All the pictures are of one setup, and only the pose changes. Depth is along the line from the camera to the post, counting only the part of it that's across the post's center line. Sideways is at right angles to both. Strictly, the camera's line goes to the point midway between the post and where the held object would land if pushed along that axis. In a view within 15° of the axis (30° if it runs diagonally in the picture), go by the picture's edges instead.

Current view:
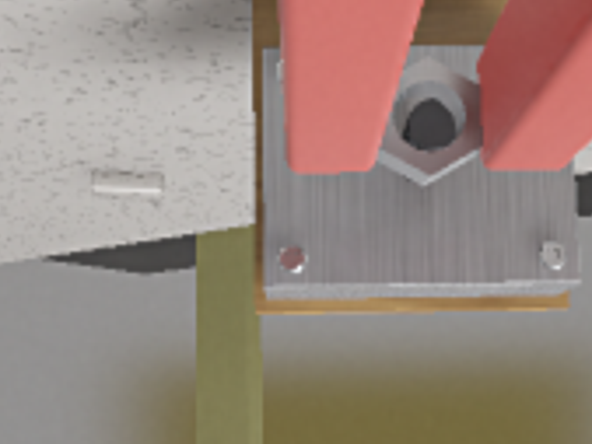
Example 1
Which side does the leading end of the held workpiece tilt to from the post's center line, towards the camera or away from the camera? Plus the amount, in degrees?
Away, 2°
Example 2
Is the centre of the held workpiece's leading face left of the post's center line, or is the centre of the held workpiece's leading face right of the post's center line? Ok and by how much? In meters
Left, 0.0018 m
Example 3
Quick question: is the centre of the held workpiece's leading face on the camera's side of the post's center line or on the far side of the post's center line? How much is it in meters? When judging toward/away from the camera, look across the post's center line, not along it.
Camera's side, 0.0072 m
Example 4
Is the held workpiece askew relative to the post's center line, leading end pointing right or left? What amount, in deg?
Left, 2°
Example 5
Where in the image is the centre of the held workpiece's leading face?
(421, 129)
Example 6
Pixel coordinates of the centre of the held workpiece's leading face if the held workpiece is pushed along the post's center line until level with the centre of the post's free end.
(410, 156)
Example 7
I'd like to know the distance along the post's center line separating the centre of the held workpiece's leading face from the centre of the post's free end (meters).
0.0175 m

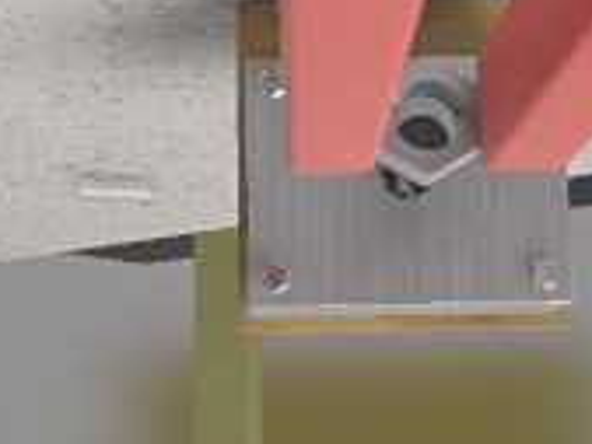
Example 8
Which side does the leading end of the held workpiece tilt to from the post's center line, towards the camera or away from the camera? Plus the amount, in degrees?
0°
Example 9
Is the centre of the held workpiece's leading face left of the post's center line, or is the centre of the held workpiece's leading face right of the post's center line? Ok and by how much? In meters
Left, 0.0008 m
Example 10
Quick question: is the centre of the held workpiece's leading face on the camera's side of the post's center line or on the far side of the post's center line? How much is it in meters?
Camera's side, 0.0015 m
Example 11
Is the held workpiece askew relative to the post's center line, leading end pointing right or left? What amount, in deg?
0°
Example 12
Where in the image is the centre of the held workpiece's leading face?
(422, 129)
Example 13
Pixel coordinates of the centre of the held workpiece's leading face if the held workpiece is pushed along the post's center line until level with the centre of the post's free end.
(414, 147)
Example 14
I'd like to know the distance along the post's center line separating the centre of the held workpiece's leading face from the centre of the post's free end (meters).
0.0115 m

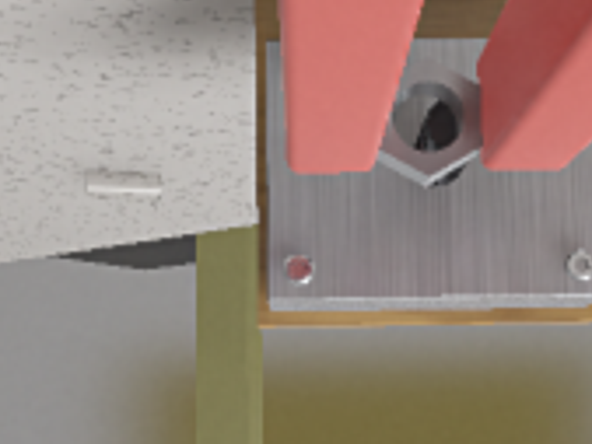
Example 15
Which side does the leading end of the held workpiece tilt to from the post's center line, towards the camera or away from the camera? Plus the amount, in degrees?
Away, 3°
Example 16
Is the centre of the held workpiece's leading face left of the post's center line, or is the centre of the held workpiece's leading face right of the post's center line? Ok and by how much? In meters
Left, 0.0044 m
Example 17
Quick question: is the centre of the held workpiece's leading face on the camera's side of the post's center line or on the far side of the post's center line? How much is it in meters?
Camera's side, 0.0036 m
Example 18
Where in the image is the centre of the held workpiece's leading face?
(422, 128)
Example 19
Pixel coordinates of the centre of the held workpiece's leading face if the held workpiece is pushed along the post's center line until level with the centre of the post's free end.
(421, 131)
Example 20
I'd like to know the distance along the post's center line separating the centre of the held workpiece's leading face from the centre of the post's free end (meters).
0.0015 m

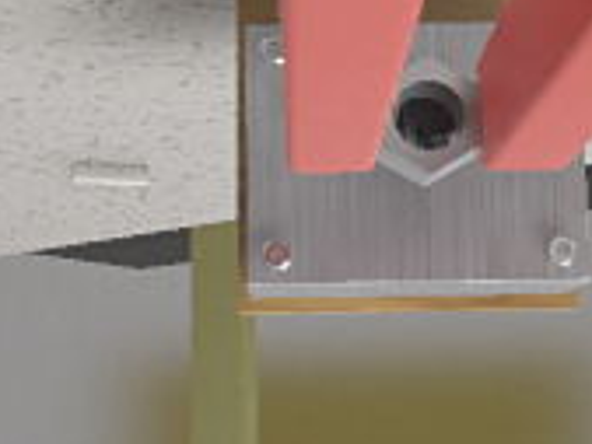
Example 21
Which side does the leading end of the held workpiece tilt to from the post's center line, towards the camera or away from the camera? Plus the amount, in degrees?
Towards, 1°
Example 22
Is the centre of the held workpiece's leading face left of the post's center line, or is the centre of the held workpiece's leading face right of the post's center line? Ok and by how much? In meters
Left, 0.0001 m
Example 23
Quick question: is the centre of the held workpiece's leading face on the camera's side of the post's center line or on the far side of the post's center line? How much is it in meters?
Camera's side, 0.0046 m
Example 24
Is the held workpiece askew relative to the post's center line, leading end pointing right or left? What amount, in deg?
0°
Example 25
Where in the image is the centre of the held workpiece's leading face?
(422, 130)
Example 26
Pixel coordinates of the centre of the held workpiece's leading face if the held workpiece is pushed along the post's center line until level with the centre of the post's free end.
(421, 131)
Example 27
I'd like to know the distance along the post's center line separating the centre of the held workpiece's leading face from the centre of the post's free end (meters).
0.0005 m

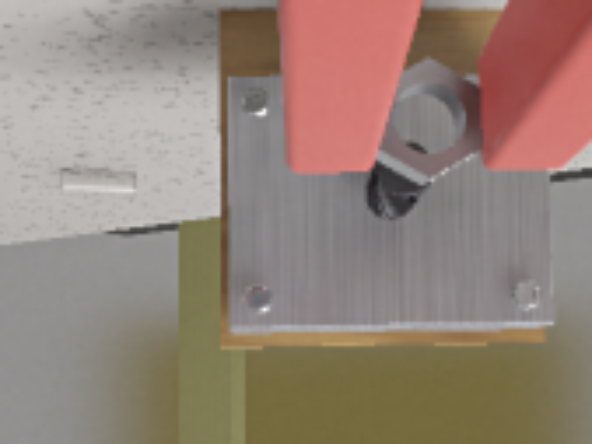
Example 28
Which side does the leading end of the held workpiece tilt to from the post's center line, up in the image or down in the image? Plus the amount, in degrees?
Up, 3°
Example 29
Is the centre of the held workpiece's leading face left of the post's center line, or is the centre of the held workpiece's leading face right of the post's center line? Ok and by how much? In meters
Right, 0.0011 m
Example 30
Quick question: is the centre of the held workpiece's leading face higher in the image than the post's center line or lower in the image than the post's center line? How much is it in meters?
Higher, 0.0042 m
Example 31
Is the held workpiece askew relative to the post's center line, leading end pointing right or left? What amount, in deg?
Left, 2°
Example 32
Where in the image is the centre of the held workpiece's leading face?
(420, 128)
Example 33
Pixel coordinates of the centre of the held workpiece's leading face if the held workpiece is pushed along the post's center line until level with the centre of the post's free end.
(411, 144)
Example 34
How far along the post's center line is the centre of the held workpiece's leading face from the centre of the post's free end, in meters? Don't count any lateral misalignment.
Can't tell exactly from nearly end-on: about 0.0050 to 0.0240 m. A look from the side would help.

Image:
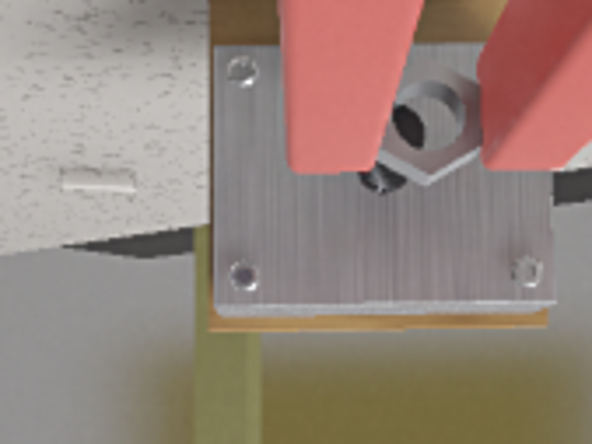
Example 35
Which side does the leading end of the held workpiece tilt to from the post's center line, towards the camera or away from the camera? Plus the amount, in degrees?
Away, 1°
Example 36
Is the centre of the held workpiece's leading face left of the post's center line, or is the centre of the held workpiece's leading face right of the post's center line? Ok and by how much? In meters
Right, 0.0039 m
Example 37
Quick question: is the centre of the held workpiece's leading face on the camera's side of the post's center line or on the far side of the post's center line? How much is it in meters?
Far side, 0.0015 m
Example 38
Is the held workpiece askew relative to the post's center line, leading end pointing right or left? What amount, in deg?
0°
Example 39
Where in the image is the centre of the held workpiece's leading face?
(422, 129)
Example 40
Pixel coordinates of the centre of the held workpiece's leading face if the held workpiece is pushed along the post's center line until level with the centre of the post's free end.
(421, 132)
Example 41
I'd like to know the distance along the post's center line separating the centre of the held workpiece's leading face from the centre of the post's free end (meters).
0.0017 m

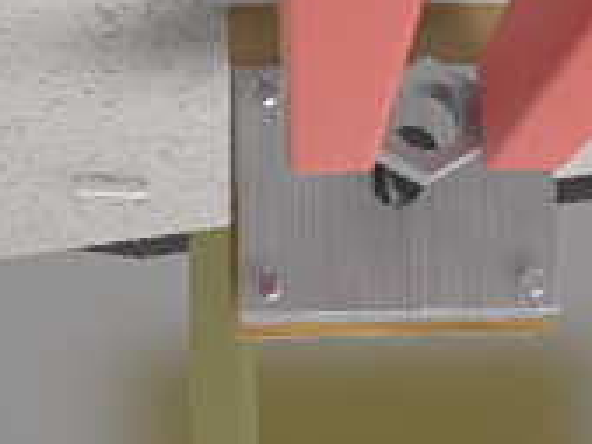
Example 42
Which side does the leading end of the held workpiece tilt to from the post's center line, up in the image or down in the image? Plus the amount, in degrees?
0°
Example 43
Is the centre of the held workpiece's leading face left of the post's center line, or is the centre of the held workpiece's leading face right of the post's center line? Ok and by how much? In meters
Right, 0.0003 m
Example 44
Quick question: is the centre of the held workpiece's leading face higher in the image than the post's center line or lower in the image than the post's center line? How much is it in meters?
Higher, 0.0003 m
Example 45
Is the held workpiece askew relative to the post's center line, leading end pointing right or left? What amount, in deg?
0°
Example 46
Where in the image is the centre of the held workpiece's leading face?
(422, 129)
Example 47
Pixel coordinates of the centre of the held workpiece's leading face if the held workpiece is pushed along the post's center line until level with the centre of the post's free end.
(412, 150)
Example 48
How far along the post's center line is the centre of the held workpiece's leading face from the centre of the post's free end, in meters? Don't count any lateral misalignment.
Can't tell exactly from nearly end-on: about 0.0070 to 0.0270 m. A look from the side would help.

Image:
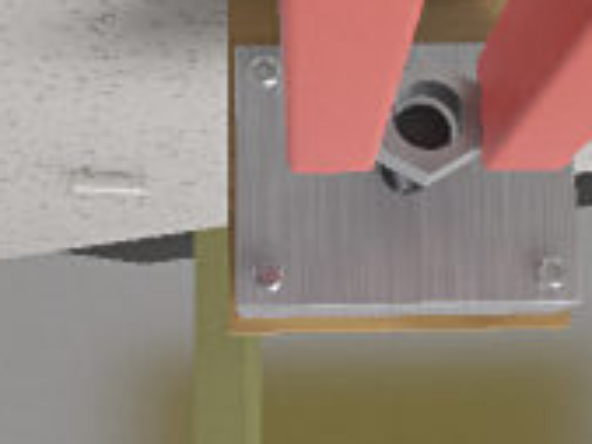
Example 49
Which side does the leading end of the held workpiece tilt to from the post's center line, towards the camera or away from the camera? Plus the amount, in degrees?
0°
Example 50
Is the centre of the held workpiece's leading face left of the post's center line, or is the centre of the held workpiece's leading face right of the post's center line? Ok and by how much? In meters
0.0000 m
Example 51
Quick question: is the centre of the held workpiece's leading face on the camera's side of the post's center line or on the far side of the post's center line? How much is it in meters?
0.0000 m
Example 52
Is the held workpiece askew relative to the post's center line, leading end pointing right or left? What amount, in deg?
0°
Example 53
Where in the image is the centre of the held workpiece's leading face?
(422, 129)
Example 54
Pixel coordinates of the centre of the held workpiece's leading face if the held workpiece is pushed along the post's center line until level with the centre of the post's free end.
(421, 131)
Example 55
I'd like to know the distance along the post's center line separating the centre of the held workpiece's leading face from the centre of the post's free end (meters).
0.0011 m
